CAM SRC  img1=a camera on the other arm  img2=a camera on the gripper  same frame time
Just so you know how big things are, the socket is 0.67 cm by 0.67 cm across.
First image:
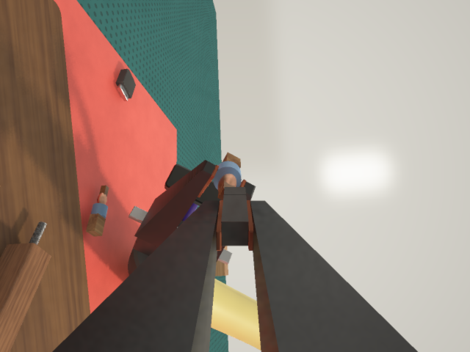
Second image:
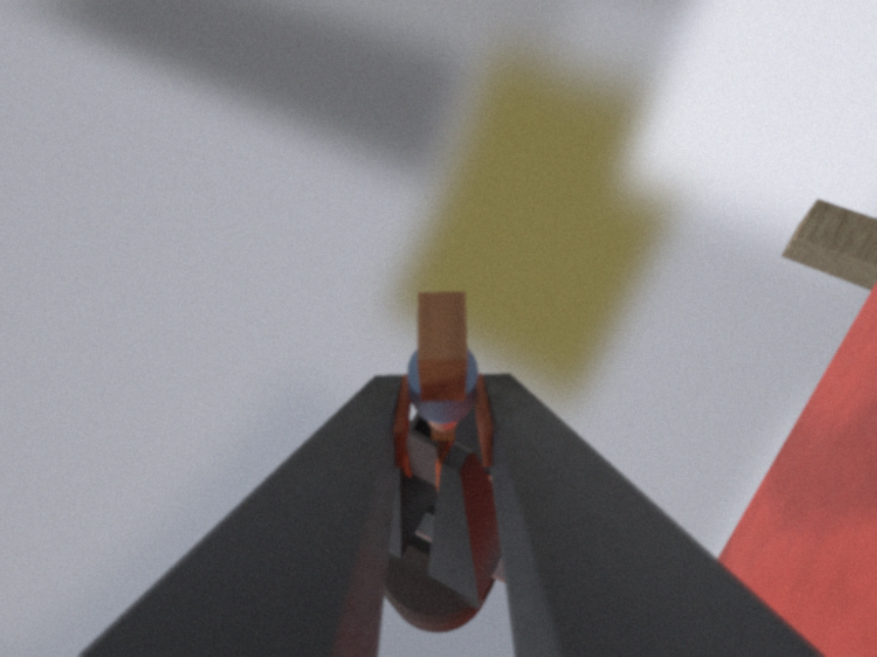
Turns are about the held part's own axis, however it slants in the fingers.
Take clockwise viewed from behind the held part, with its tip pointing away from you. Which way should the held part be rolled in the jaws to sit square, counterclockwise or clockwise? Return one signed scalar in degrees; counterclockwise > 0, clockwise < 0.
0
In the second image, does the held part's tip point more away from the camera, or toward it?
away
